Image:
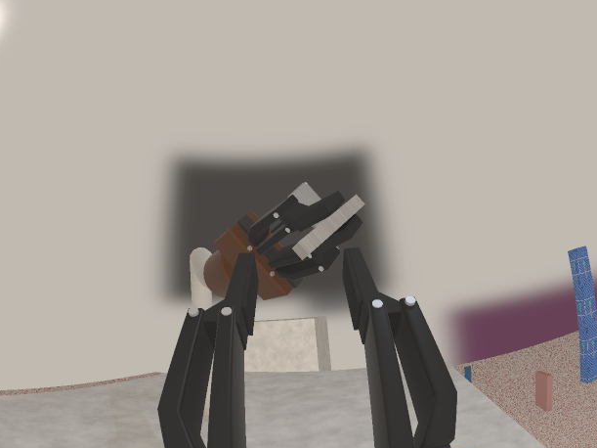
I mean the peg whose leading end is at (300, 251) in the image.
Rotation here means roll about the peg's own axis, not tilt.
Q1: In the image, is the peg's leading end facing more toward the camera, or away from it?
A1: Toward
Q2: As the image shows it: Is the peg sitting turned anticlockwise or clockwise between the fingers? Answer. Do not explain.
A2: Anticlockwise
